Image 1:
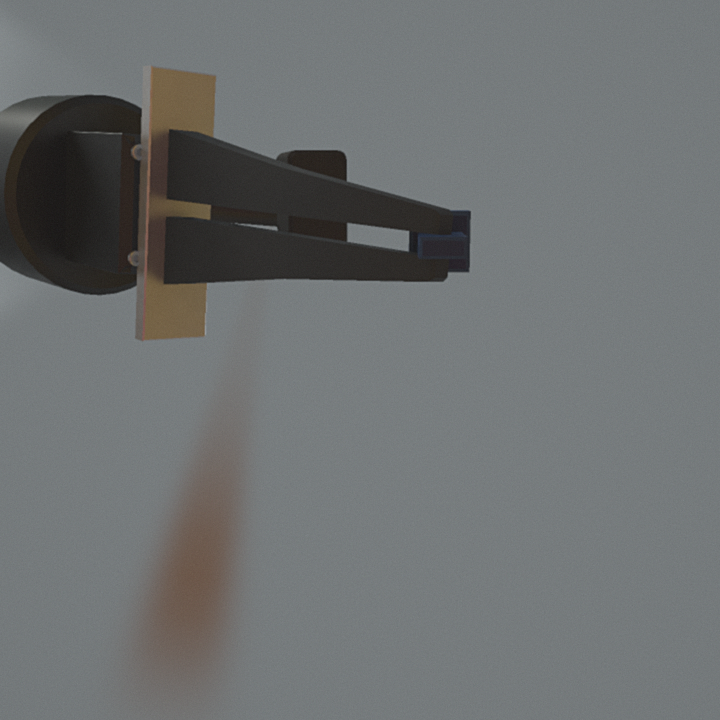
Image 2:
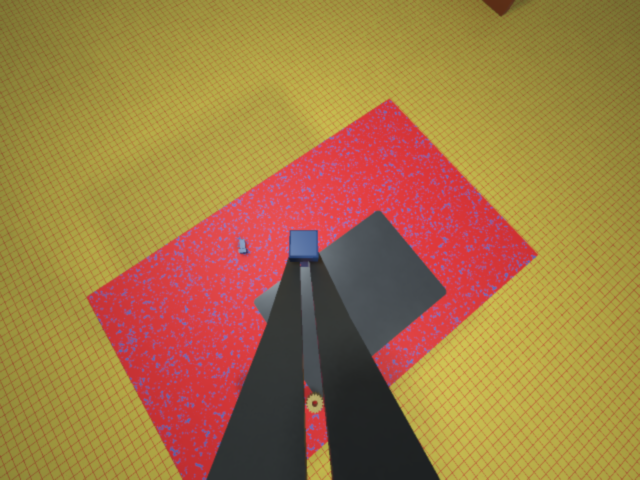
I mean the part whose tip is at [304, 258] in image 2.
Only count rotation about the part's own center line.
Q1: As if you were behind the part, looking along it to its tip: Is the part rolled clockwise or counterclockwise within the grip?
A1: clockwise
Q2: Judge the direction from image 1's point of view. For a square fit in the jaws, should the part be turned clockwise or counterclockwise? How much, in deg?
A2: clockwise, 4°
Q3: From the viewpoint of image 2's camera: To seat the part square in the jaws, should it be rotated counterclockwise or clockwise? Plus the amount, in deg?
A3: counterclockwise, 4°
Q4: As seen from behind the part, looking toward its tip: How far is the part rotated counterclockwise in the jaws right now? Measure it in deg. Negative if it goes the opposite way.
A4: -4
